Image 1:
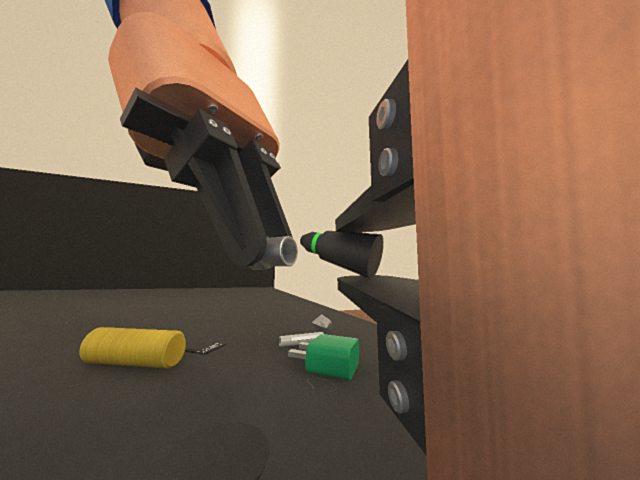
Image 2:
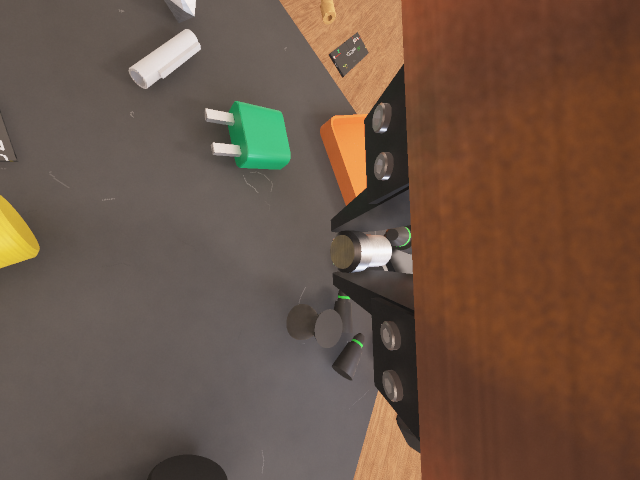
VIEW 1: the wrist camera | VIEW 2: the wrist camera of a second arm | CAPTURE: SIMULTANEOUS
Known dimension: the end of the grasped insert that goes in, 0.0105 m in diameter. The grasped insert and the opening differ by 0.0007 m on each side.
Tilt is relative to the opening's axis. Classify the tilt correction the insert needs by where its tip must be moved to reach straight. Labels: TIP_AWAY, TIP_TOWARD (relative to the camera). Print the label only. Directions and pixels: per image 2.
TIP_AWAY

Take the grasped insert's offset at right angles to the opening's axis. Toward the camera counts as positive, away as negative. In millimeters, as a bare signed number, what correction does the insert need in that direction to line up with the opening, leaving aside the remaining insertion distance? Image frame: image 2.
-5.3

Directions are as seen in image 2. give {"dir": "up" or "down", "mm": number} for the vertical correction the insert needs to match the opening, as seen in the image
{"dir": "down", "mm": 7.5}

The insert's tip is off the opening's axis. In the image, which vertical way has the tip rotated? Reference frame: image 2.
Up
